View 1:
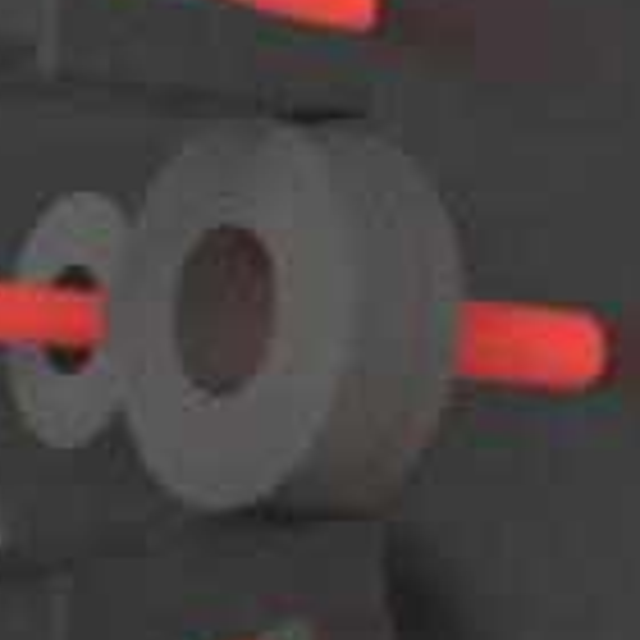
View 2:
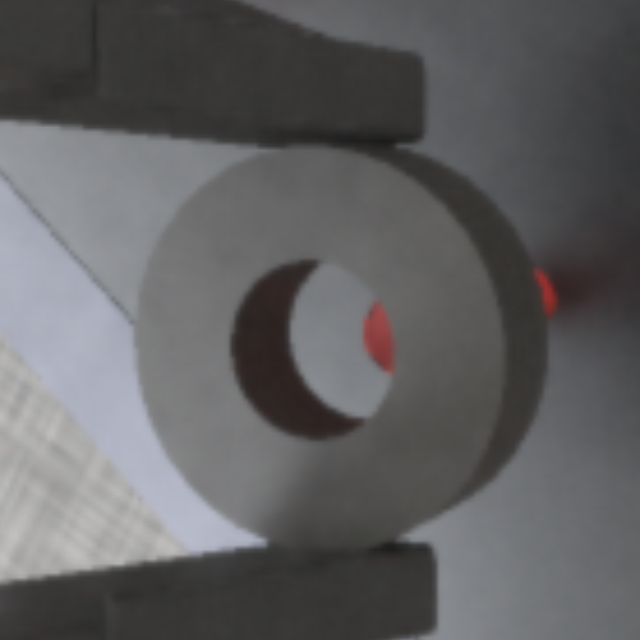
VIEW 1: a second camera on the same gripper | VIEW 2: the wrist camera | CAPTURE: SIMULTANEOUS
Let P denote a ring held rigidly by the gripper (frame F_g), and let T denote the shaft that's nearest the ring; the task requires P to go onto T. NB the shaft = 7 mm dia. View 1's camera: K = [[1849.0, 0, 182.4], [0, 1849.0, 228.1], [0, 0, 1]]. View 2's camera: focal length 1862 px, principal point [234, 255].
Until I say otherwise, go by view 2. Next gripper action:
Move the ring 2.8 mm to the near side. Then slide it straight on.

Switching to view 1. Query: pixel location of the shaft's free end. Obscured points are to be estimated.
[311, 321]

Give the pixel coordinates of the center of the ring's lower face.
[332, 322]

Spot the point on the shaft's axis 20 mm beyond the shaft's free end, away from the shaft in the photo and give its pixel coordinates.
[114, 299]

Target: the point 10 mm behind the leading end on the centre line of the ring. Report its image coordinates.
[236, 311]

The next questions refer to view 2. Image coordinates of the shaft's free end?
[399, 335]

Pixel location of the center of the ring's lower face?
[366, 335]

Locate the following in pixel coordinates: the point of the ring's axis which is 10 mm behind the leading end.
[317, 348]

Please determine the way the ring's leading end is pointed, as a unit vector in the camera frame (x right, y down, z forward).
[0.45, -0.07, 0.89]

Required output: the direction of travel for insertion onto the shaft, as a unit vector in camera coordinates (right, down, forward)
[0.45, -0.07, 0.89]

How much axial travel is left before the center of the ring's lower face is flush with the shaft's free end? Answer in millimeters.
0.2 mm

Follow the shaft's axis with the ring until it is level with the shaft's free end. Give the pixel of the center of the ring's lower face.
[367, 334]

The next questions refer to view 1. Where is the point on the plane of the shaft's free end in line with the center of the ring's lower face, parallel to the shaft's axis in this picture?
[333, 322]
